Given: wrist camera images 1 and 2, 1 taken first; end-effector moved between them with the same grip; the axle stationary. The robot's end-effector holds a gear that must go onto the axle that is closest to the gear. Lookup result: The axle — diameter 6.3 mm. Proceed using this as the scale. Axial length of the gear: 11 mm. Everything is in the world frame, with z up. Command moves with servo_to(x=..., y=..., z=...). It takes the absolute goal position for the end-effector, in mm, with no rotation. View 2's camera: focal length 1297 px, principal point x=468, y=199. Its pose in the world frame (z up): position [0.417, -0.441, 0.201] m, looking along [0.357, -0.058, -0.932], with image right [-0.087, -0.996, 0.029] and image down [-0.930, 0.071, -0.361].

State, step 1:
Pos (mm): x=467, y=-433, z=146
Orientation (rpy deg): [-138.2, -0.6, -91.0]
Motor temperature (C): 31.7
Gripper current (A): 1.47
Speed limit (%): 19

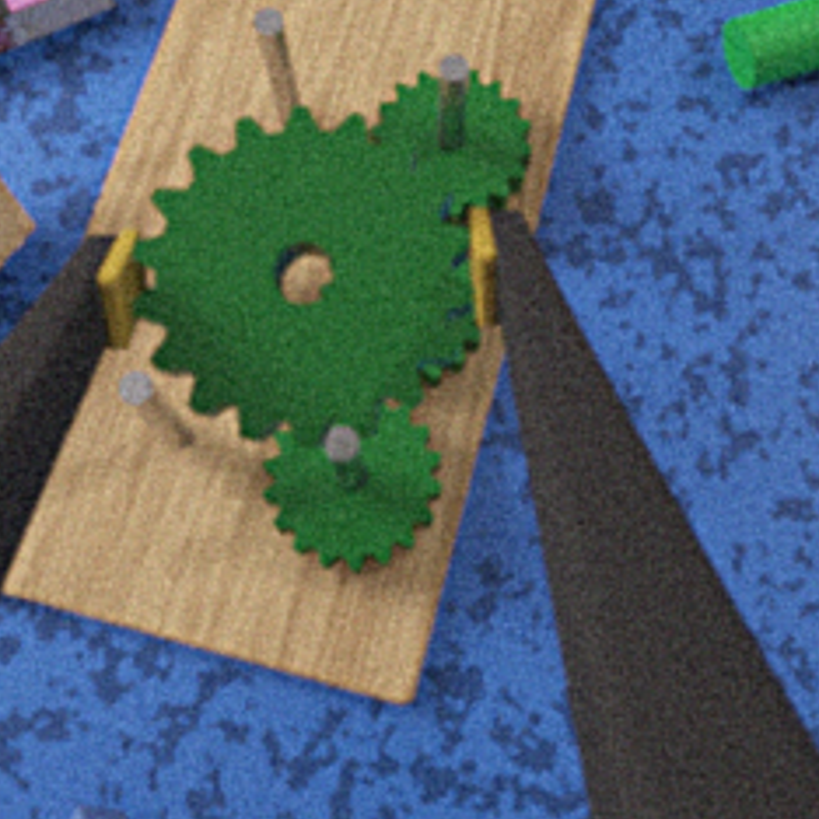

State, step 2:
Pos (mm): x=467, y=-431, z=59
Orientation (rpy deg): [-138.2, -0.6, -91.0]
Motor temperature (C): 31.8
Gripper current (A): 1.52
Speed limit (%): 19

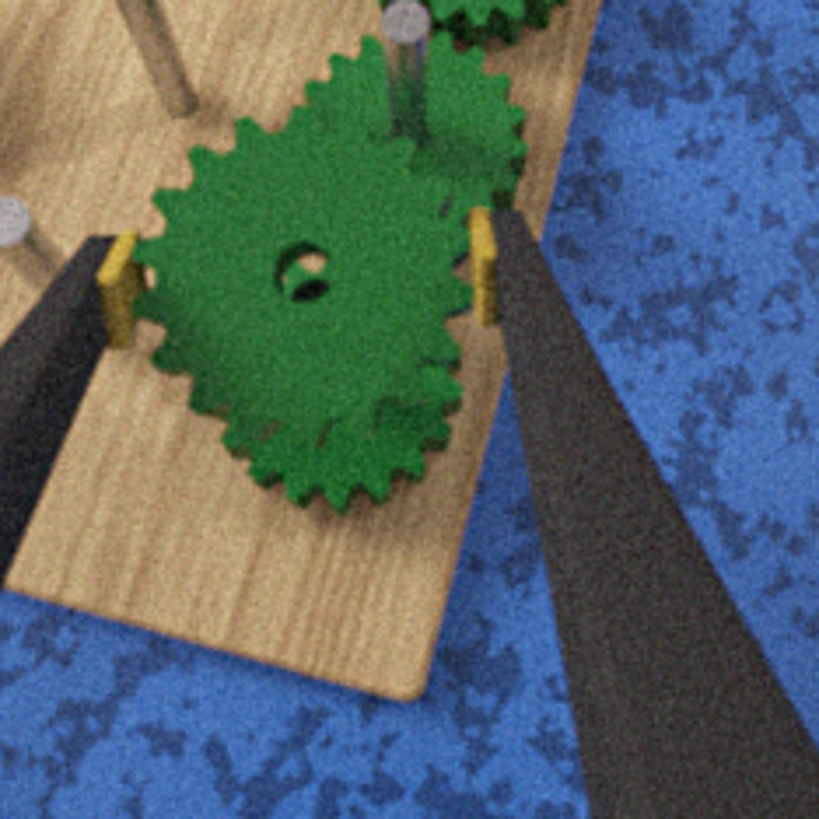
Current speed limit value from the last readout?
19%
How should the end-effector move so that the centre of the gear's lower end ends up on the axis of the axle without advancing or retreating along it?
servo_to(x=466, y=-431, z=59)
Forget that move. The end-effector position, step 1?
x=467, y=-433, z=146
